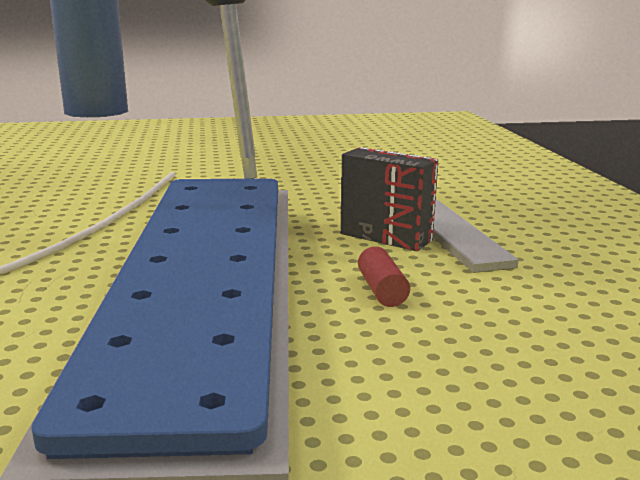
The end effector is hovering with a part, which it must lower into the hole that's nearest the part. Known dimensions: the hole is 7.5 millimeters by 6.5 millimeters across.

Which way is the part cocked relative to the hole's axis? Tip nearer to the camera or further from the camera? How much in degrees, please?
Nearer, 3°
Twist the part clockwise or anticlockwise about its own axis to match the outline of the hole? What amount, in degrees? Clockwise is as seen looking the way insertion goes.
Can't tell exactly from this view: probably between 29° clockwise and 2° anticlockwise. A closer look or another angle would help.
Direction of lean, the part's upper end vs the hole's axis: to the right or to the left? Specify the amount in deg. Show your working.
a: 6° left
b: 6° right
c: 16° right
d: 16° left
Tip at (250, 177)
50 mm back along its center line: (236, 66)
If it were straight, that would be at (247, 66)
The difference has a component of 11.3 px to the left
At about 2.31 px/mm, that's 11.3 / 2.31 = 4.9 mm
Its upper end leans asin(4.9 / 50) = 6° that way, so its tip points to the right
Answer: a
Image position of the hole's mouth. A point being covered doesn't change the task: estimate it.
(247, 207)
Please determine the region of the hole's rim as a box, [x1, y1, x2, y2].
[239, 204, 254, 209]
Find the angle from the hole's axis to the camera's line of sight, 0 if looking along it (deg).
72°
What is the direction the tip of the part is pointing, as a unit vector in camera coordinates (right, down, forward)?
[0.10, 0.94, 0.33]
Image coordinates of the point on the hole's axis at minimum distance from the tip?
(246, 176)
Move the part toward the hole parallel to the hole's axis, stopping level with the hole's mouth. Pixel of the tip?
(251, 207)
